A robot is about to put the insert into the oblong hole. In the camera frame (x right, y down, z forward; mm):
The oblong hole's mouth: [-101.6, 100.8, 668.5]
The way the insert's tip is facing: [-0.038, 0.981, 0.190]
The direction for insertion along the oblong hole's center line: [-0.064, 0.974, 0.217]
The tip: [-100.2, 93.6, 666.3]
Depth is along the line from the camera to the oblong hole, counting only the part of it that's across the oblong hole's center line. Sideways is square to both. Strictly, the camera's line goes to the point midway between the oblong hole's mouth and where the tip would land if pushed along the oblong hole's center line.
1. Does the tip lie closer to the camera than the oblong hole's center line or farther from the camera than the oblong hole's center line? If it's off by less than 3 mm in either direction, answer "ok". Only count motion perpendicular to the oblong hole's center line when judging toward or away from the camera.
ok
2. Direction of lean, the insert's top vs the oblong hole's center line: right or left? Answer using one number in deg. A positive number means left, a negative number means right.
+1
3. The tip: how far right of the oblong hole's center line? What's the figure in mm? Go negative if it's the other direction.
+0.8
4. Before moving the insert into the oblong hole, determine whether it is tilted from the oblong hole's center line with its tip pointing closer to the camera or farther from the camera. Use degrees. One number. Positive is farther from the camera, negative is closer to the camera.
-2
